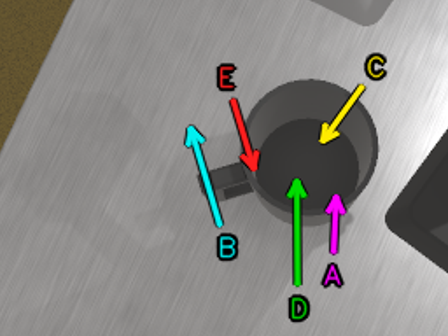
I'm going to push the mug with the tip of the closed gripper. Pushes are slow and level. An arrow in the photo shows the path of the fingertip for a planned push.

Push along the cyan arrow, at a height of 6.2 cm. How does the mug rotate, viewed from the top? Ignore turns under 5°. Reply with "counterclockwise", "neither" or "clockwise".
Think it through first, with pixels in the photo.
The push goes from [219, 224] to [191, 129].
In the photo, it goes mostly up.
The center of mass is at [298, 164]. Projected to the push's height, it's at [298, 158].
The push's line passes left of the center of mass.
Pushing up, left of the center of mass, turns it clockwise.
Answer: clockwise
